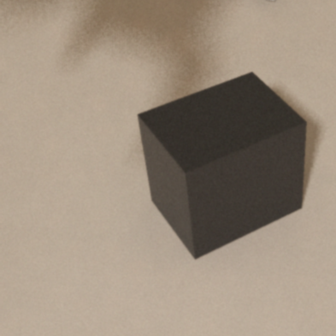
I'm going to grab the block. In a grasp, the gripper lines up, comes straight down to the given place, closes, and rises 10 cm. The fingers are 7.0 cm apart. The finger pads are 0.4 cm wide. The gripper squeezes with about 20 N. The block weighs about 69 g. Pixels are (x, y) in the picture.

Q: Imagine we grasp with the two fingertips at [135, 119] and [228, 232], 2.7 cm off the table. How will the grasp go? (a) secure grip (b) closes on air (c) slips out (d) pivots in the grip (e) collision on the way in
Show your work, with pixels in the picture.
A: Way in: clear.
The fingers overlap it by 1.7 cm from their tips.
Width at the pads: 3.5 cm
Once gripped, the pads press on it head-on.
Weight: about 69 g
Center of mass: [224, 163], 1.8 cm horizontally from the middle of where it's gripped
The pads can hold that.
Answer: a
